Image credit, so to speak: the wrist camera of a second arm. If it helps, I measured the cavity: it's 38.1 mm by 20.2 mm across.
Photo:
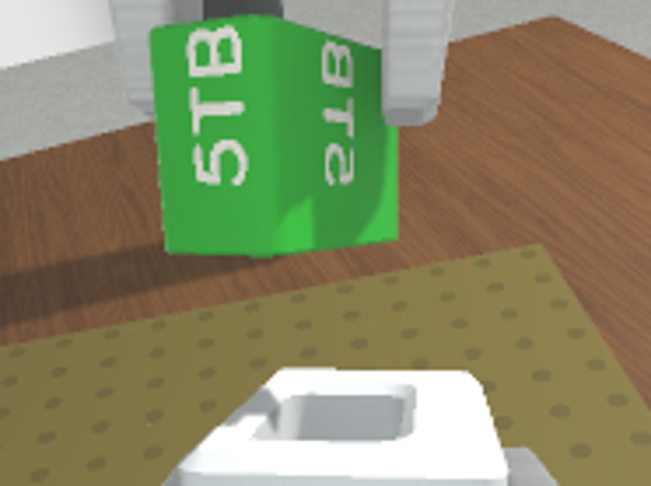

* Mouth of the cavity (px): [333, 406]
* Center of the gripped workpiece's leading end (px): [291, 246]
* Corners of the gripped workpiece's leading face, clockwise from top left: [159, 253], [305, 238], [401, 240], [273, 256]
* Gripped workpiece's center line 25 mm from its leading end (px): [285, 52]
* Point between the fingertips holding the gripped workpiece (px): [288, 119]

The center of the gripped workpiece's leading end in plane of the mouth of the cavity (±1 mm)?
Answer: No
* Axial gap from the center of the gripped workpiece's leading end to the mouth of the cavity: 23 mm
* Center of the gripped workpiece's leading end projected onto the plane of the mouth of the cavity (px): [295, 405]
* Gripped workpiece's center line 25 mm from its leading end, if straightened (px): [287, 53]

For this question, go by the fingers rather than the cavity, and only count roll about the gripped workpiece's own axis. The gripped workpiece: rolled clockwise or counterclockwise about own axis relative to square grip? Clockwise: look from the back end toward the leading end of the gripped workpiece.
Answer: Clockwise

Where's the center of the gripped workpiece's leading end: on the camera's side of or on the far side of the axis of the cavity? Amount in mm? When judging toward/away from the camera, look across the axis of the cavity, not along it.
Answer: Can't tell exactly from this view: probably between 3 mm to the camera's side and 8 mm to the far side. I'd look again from closer, or from another side.

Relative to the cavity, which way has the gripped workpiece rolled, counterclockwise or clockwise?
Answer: Clockwise

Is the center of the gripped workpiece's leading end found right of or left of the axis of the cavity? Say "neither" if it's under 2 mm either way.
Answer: Left

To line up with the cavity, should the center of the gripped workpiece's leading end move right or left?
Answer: Right

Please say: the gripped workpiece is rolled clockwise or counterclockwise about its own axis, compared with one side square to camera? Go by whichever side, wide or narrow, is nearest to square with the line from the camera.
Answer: Clockwise

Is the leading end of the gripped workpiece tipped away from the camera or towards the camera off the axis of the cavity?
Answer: Away

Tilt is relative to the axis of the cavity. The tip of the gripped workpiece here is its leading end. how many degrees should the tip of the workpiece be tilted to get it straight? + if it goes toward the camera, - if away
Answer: +3°
